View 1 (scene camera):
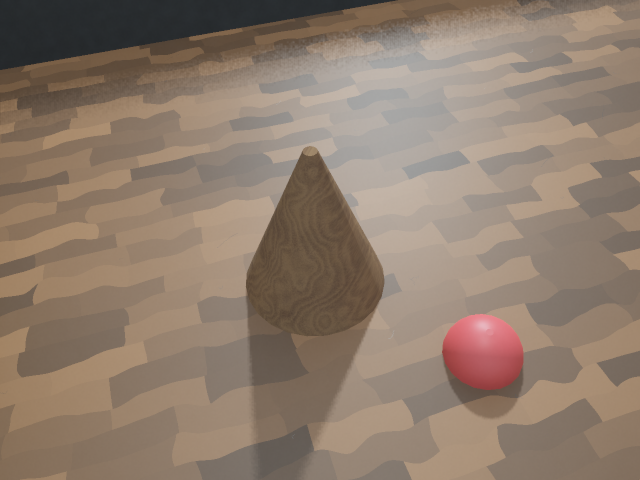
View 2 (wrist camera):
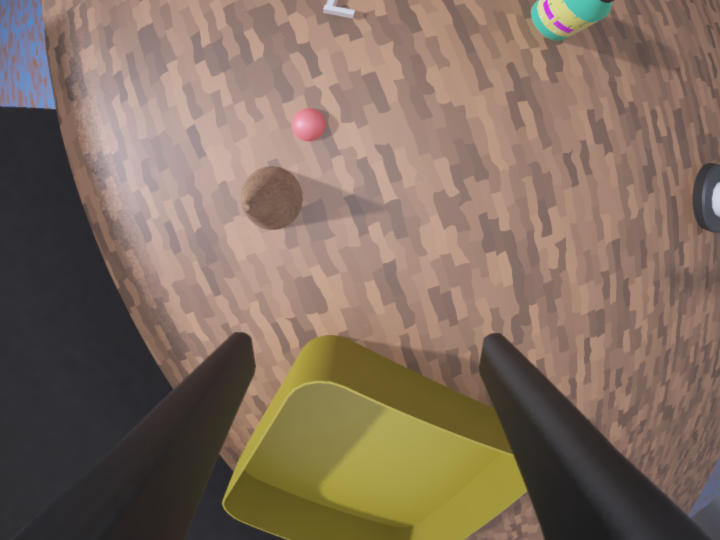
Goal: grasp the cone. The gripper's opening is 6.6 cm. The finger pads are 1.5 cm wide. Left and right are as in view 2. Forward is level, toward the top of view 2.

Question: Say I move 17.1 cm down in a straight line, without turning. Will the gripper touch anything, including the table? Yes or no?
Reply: No
